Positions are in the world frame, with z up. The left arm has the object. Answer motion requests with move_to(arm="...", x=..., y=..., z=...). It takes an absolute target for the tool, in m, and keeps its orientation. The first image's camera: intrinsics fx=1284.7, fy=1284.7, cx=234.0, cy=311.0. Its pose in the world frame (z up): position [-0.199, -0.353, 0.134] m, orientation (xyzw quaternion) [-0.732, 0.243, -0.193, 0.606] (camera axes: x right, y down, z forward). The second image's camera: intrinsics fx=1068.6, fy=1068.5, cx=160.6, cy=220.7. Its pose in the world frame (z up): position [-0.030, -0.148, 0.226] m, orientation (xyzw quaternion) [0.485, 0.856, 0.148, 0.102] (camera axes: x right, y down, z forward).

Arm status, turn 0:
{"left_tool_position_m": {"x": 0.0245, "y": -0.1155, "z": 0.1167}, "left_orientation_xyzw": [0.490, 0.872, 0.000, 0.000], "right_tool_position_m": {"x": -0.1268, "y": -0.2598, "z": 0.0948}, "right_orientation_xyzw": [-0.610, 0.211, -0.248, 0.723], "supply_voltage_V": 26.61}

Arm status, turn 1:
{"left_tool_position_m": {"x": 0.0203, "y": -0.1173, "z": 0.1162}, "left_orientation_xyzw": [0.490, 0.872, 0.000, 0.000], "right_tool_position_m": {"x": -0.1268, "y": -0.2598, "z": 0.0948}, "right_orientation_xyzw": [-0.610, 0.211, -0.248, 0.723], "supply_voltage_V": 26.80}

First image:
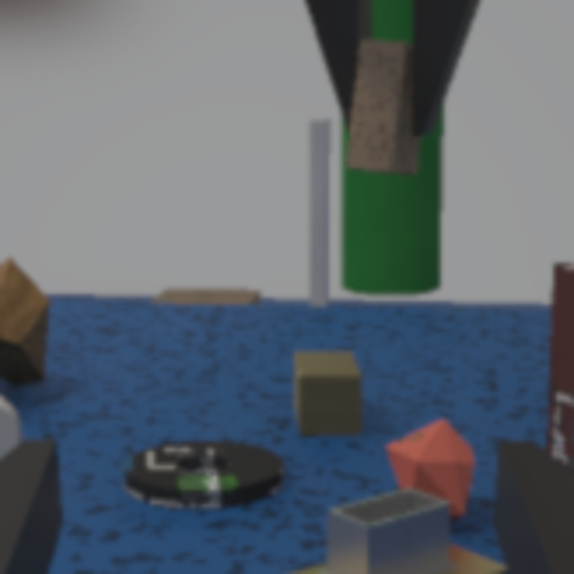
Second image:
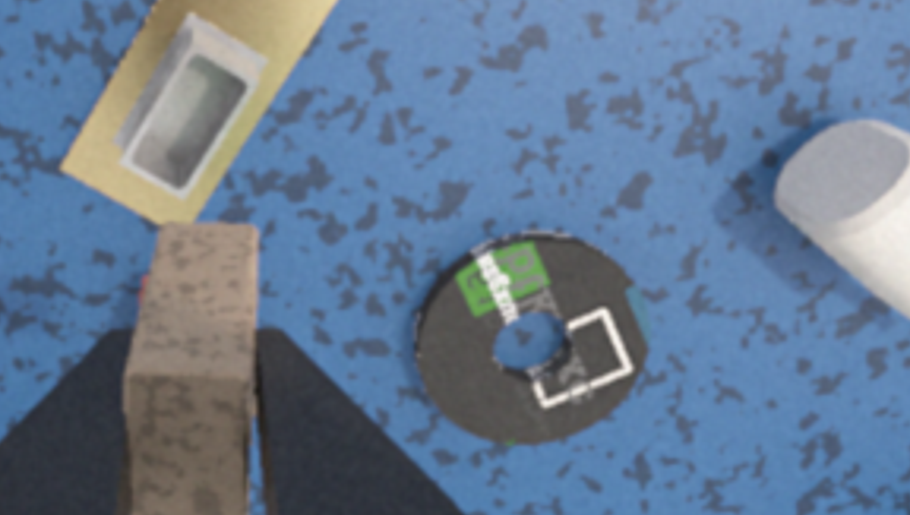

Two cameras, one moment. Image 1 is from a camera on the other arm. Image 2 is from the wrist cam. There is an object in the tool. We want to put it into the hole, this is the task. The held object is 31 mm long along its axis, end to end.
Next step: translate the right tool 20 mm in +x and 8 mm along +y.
move_to(arm="right", x=-0.1068, y=-0.2518, z=0.0948)

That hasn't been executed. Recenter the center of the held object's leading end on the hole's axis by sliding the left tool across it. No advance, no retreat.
move_to(arm="left", x=0.0218, y=-0.1200, z=0.1162)
